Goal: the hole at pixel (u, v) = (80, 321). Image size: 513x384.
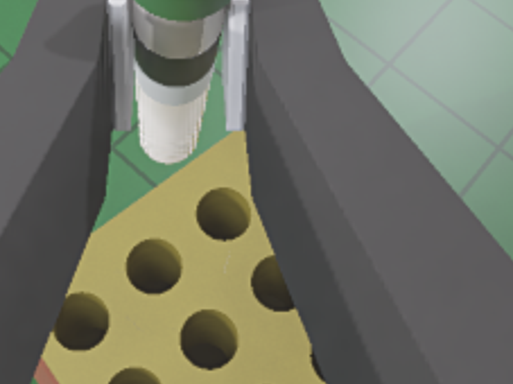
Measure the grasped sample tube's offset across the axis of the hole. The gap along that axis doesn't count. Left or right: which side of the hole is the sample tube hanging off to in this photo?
right

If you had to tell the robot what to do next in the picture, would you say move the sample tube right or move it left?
I'd say move it left.

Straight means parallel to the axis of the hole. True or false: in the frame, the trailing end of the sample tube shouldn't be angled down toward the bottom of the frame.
True

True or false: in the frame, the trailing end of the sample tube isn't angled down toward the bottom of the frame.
False

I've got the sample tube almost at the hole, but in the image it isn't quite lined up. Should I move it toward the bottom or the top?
bottom

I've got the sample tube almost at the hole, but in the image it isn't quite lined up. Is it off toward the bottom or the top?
top
